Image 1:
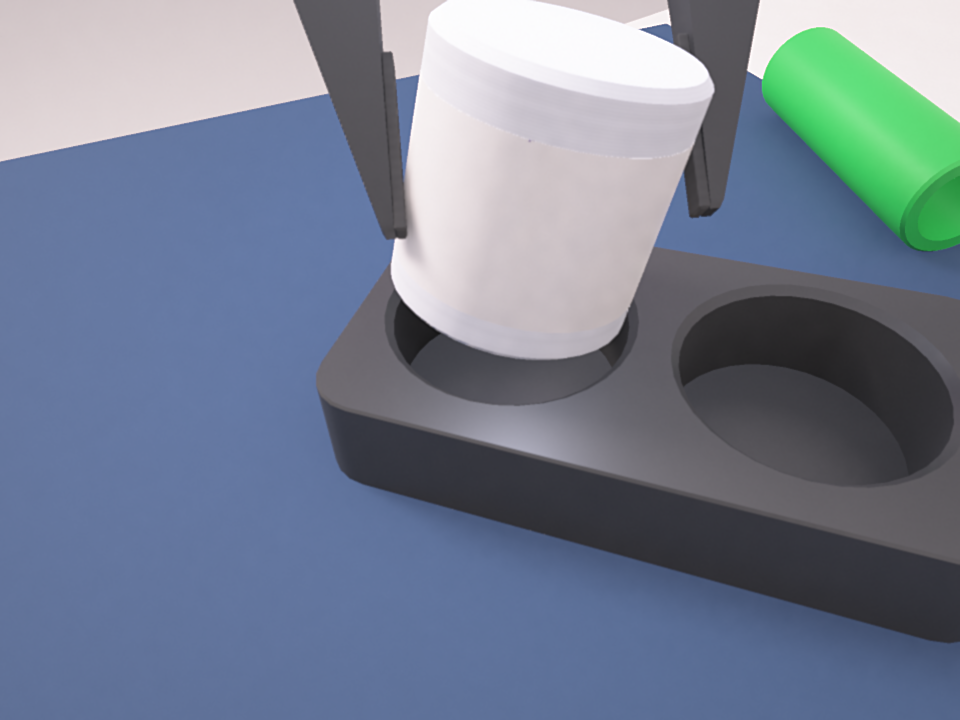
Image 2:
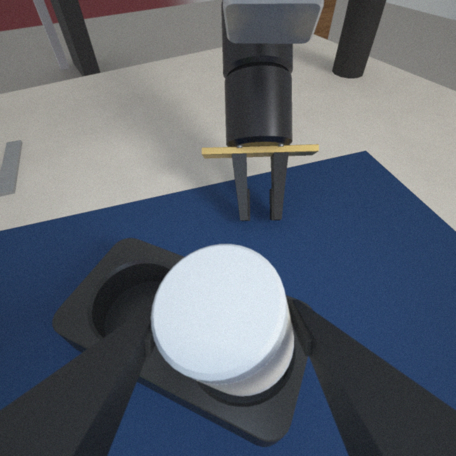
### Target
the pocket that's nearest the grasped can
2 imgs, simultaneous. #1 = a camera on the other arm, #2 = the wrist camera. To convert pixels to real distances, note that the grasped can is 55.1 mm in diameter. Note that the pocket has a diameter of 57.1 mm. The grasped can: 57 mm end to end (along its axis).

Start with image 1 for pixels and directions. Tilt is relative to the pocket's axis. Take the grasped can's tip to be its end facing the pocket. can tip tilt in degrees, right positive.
-13
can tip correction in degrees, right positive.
13
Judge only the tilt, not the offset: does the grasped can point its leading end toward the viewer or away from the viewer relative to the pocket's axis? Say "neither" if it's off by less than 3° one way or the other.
toward
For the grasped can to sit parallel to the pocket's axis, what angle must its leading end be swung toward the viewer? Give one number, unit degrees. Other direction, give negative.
-8
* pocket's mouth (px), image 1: (510, 311)
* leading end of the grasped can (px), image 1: (507, 291)
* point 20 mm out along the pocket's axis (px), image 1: (511, 243)
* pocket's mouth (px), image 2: (240, 344)
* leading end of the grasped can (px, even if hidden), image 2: (242, 338)
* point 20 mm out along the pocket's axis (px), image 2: (242, 330)
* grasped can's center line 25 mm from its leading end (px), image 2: (232, 325)
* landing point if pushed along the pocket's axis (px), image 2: (242, 343)
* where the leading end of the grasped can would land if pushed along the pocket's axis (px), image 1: (507, 313)
